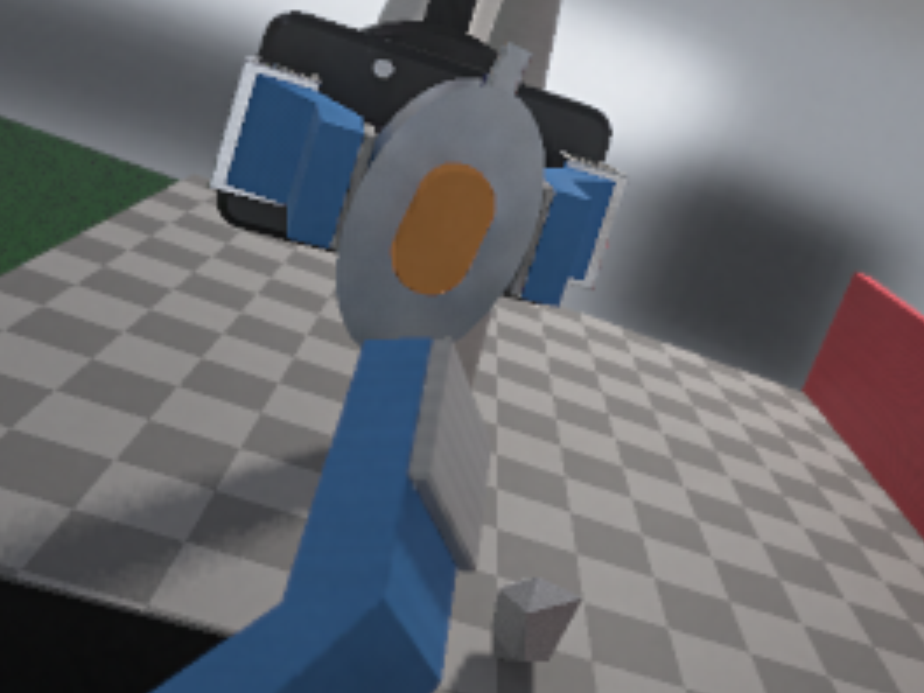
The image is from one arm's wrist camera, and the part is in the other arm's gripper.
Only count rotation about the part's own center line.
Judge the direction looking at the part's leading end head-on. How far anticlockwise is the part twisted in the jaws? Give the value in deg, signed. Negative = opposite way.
-8

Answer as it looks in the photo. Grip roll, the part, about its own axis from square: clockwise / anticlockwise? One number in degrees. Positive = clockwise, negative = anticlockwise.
8

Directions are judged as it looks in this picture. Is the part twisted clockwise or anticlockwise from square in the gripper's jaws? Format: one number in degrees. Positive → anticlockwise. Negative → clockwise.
-8

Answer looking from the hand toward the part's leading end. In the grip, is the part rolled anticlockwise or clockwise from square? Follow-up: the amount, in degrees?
Anticlockwise, 8°
